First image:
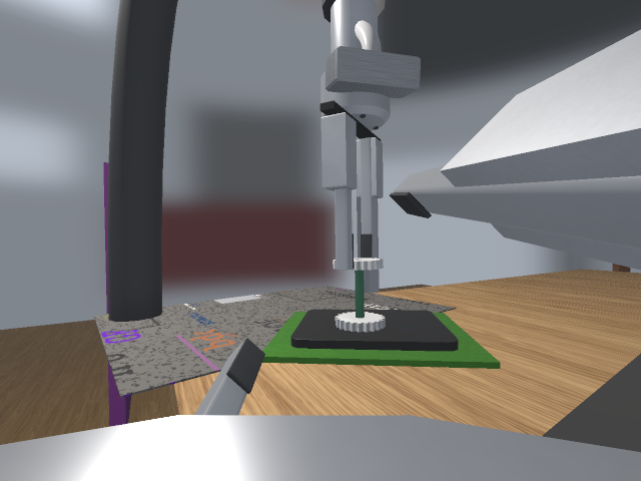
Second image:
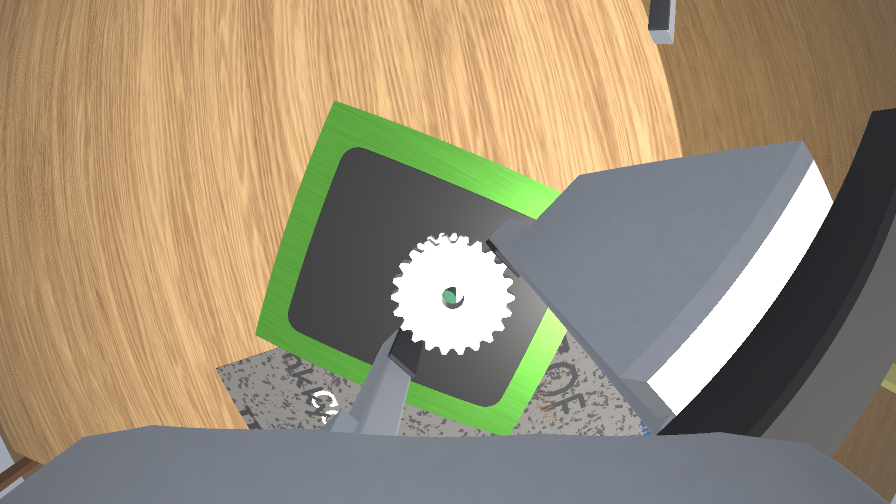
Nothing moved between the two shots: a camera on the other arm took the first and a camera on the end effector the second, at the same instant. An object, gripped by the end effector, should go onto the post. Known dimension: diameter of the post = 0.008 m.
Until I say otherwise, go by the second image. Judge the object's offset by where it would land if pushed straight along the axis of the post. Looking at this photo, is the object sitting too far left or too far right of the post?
It's sitting too far right.
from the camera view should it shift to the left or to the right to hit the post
to the left
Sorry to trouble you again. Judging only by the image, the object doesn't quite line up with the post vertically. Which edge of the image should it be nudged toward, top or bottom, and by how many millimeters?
Bottom, 3 mm
